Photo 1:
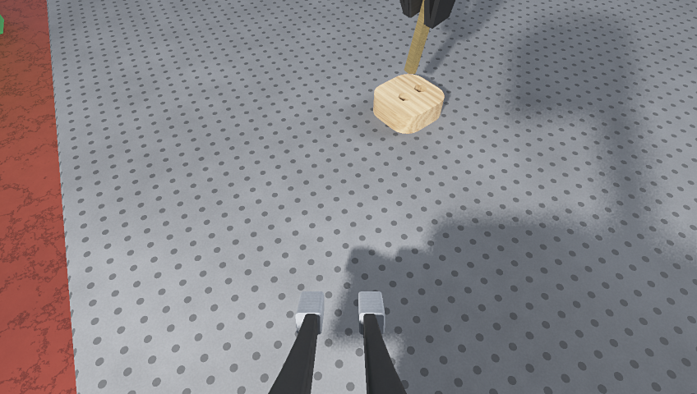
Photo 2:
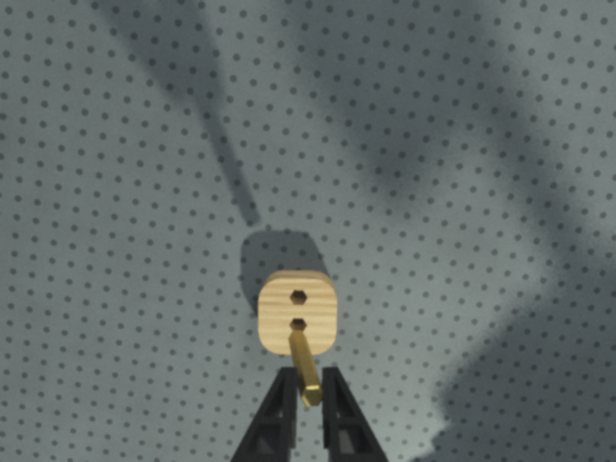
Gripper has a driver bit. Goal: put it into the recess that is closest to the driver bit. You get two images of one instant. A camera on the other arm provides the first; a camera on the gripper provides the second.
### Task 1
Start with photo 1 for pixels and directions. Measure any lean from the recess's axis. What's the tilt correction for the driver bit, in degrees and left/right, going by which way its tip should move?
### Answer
7° right
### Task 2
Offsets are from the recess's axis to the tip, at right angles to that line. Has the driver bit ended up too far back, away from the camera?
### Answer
Yes
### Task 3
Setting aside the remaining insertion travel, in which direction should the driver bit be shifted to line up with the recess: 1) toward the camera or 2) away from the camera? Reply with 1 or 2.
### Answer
1
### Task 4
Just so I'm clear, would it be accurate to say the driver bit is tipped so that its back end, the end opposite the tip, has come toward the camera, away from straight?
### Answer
Yes
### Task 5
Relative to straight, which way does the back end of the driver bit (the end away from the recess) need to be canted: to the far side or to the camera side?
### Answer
Far side
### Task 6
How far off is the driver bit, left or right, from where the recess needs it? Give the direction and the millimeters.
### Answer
1.3 mm right
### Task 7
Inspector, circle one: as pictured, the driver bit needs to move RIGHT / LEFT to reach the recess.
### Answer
Left
